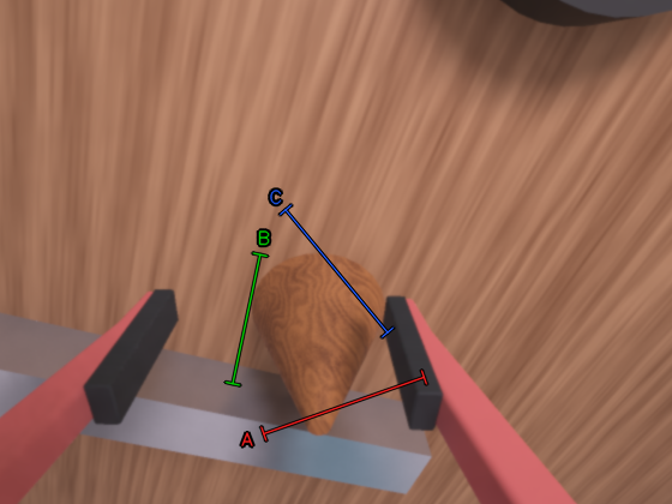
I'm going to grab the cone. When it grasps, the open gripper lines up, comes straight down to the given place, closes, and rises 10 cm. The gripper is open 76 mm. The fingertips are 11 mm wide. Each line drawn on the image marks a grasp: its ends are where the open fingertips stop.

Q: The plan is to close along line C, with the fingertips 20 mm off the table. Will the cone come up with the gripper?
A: No.
